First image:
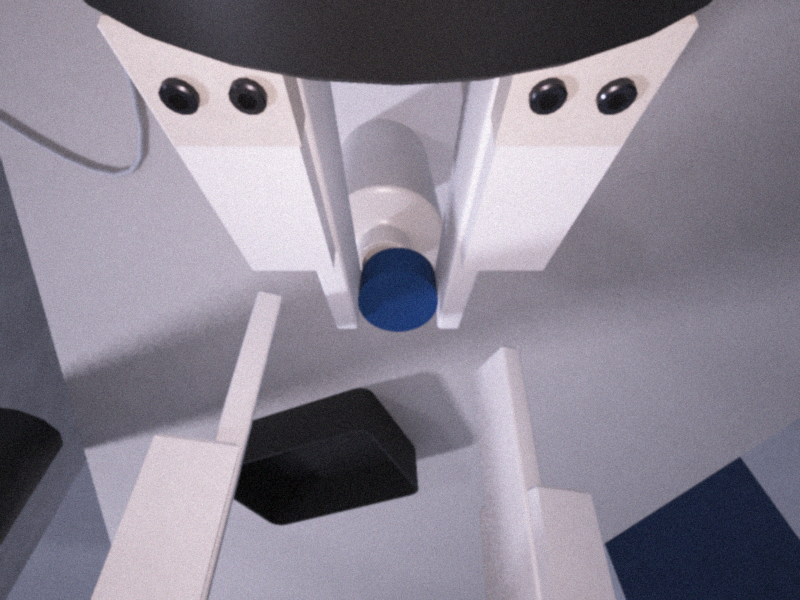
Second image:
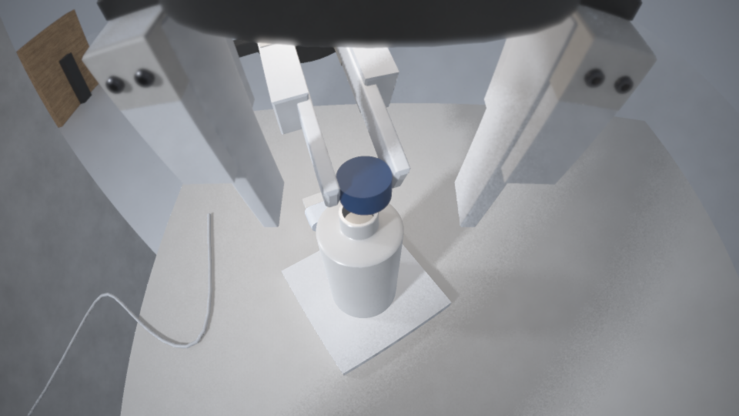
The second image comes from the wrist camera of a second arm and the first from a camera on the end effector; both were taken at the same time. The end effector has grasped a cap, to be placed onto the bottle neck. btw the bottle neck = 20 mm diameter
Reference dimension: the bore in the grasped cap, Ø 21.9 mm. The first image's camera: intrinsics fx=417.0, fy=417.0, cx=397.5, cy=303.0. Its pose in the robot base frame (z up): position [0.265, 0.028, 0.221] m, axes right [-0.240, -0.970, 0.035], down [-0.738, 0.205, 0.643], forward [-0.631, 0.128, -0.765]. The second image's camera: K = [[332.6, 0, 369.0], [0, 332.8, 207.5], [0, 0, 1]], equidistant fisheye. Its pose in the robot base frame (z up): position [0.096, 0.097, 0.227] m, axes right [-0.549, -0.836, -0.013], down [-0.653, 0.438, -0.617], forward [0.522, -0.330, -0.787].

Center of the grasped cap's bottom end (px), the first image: (397, 278)
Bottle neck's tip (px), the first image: (385, 265)
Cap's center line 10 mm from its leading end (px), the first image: (397, 297)
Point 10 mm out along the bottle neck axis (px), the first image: (385, 282)
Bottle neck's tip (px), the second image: (358, 210)
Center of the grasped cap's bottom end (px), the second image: (365, 194)
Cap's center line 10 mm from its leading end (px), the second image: (364, 180)
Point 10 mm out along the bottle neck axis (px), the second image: (357, 197)
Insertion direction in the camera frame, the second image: [0.01, 0.62, 0.79]
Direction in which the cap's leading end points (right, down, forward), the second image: [0.04, 0.60, 0.80]
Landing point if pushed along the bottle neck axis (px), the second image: (365, 206)
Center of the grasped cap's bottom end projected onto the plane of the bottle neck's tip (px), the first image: (397, 262)

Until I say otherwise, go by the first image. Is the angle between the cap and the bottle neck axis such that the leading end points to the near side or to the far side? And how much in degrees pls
Near side, 1°

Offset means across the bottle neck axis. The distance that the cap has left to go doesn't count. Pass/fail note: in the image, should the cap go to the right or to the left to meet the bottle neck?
To the left

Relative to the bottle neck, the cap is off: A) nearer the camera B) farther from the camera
A

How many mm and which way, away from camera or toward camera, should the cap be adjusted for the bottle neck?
1 mm away from the camera.
